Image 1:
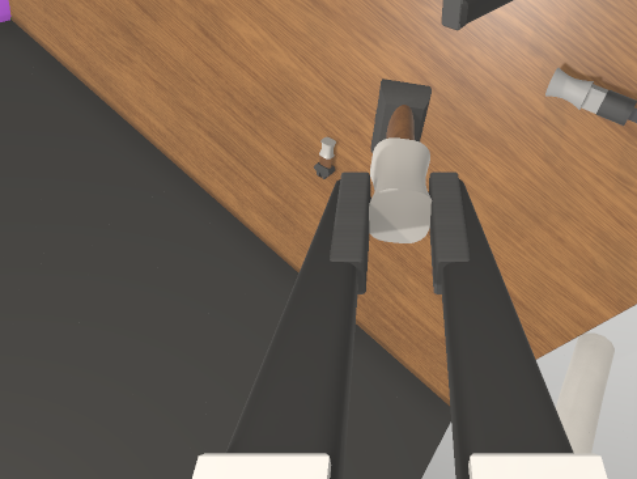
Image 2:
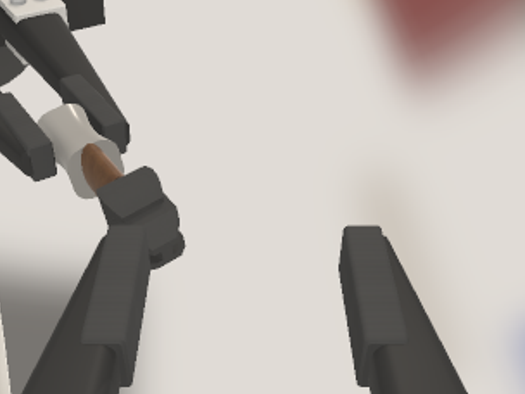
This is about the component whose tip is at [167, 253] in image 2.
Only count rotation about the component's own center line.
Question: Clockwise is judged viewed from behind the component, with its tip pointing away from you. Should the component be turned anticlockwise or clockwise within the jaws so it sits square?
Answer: Anticlockwise
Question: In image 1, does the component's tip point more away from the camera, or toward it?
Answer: Away
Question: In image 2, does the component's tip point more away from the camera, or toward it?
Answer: Toward
